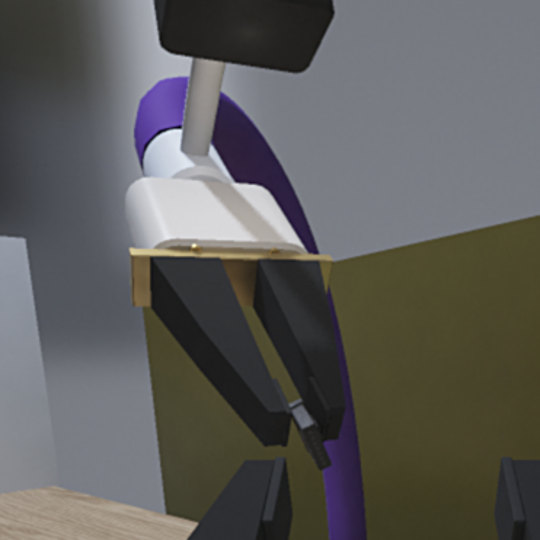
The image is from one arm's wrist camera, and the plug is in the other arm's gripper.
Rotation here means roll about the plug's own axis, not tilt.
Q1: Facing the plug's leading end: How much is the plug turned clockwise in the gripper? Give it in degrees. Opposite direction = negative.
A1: -25.7
